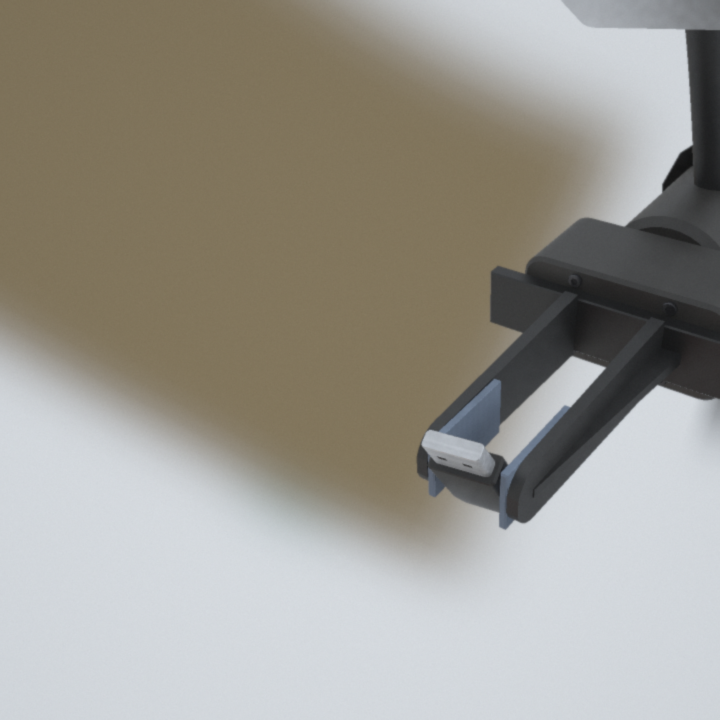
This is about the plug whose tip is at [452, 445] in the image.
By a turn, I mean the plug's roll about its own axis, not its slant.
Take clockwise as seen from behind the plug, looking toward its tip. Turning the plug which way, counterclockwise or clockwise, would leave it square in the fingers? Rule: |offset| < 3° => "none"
Counterclockwise
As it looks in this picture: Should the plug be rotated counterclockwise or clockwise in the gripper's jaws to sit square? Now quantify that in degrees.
7° clockwise
